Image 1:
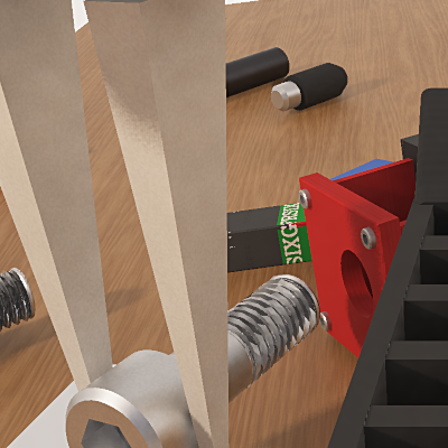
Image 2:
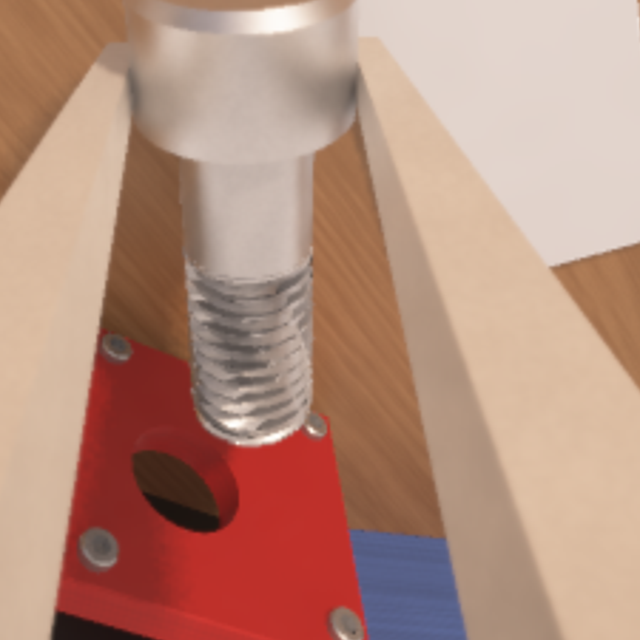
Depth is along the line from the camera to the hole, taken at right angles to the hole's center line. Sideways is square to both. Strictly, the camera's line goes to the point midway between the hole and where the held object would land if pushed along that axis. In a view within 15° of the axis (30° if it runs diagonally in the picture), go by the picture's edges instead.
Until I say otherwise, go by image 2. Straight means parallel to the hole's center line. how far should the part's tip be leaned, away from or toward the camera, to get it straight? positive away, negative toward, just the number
-17°

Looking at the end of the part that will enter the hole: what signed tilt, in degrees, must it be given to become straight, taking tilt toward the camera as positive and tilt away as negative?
17°

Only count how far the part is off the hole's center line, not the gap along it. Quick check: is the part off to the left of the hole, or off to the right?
It's off to the right.

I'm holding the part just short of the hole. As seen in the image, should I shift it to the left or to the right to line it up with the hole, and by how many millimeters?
To the left, 1.2 mm

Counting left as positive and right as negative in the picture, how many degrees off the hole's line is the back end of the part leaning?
28°

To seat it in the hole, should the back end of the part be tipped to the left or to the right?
right

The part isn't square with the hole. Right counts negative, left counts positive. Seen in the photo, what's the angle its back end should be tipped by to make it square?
-28°
